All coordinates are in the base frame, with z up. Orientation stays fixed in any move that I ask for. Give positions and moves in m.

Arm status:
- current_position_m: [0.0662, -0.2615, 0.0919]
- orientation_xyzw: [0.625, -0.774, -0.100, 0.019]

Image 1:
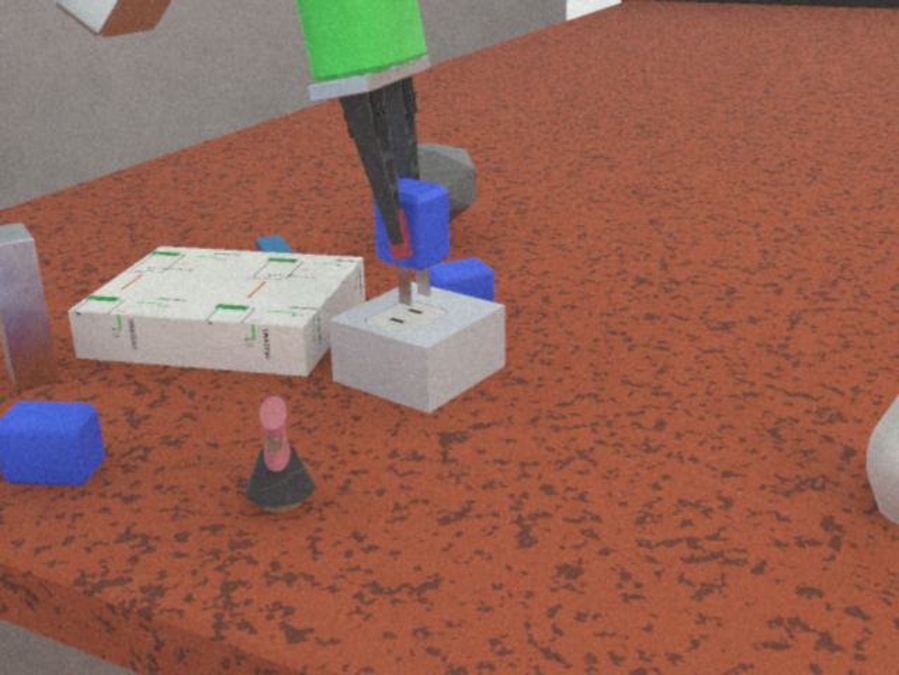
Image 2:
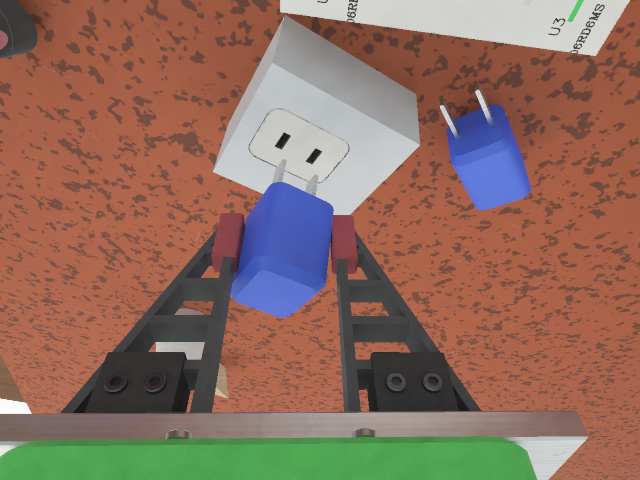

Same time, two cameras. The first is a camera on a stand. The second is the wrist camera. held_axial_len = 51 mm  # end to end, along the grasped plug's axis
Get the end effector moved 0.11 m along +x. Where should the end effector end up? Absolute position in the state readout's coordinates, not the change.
[0.1762, -0.2615, 0.0919]
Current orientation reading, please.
[0.625, -0.774, -0.100, 0.019]
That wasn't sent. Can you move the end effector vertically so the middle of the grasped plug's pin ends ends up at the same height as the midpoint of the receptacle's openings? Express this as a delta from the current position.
[0.0000, 0.0000, -0.0075]
